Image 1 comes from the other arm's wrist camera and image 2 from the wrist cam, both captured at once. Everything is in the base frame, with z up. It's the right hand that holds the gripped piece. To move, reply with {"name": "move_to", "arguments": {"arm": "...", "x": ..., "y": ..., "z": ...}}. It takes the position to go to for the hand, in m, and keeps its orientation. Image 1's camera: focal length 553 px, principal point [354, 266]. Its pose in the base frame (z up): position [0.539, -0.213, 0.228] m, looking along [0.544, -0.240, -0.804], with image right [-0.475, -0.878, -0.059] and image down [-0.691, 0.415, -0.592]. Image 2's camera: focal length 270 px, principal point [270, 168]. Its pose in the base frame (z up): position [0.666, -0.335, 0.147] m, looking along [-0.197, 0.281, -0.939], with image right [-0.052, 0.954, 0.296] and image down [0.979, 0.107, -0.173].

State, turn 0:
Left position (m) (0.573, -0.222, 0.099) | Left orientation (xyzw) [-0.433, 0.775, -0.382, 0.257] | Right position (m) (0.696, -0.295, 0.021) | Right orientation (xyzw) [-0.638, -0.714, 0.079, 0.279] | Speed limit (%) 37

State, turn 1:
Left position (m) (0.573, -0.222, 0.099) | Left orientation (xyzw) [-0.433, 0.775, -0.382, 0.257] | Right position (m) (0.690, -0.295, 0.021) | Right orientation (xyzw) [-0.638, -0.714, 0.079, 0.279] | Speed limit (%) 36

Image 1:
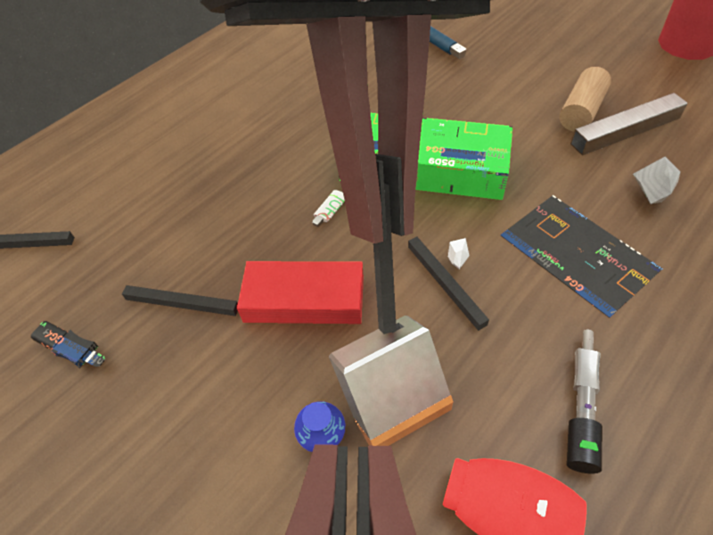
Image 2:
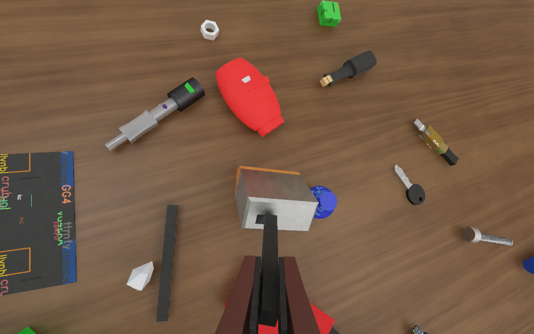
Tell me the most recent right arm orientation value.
[-0.638, -0.714, 0.079, 0.279]
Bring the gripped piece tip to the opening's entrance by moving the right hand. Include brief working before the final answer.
Now at (0.690, -0.295, 0.021)
Move by (0.000, -0.005, -0.003)
x: 0.690 + 0.000 = 0.690
y: -0.295 - 0.005 = -0.300
z: 0.021 - 0.003 = 0.018
So: {"name": "move_to", "arguments": {"arm": "right", "x": 0.690, "y": -0.300, "z": 0.018}}
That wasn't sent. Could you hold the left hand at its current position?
{"name": "move_to", "arguments": {"arm": "left", "x": 0.573, "y": -0.222, "z": 0.099}}
